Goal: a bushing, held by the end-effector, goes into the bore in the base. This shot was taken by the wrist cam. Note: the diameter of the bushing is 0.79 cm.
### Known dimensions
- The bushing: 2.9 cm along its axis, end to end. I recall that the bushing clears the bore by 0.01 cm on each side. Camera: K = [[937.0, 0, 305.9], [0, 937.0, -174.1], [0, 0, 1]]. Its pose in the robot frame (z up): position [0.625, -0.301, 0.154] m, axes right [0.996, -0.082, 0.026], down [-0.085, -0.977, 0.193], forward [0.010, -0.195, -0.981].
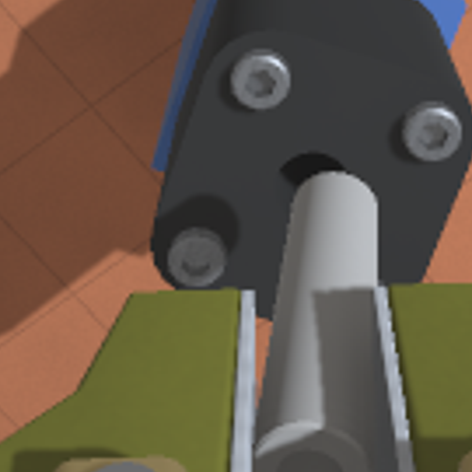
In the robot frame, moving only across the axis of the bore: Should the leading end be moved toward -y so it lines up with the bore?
Yes
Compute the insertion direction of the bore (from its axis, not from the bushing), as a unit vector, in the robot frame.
[0.00, 0.00, -1.00]
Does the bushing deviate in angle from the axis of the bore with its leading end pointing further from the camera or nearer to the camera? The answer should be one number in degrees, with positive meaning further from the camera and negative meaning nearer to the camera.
2
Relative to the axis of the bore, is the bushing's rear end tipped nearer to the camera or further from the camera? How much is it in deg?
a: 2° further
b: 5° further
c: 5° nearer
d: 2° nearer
d
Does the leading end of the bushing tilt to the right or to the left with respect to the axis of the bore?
Right
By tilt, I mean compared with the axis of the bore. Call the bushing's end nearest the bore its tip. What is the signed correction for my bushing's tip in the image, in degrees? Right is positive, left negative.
-6°
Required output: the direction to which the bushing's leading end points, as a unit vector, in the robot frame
[0.11, -0.03, -0.99]
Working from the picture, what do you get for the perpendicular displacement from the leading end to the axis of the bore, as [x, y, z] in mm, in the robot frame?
[-2.1, -5.5, 0.0]
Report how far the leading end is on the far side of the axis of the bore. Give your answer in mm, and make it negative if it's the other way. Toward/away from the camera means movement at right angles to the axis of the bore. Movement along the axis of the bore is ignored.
-6
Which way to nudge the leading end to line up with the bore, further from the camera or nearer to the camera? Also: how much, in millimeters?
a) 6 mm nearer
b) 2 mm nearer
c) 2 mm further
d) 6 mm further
d
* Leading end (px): [335, 211]
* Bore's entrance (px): [312, 187]
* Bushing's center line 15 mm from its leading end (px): [324, 325]
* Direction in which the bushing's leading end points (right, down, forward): [0.08, -0.17, 0.98]
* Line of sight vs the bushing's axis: 32°
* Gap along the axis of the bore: 13 mm
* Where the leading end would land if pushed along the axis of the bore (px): [328, 138]
